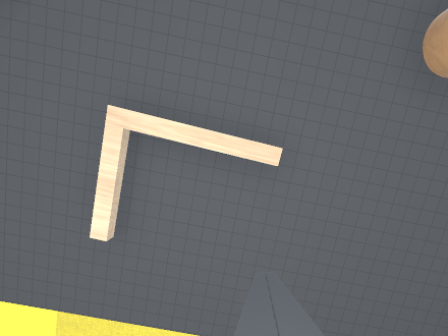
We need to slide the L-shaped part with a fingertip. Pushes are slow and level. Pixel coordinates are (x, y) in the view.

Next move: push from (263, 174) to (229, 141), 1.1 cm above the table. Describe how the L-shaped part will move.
It slides, and turns counterclockwise by about 5° (seen from above).
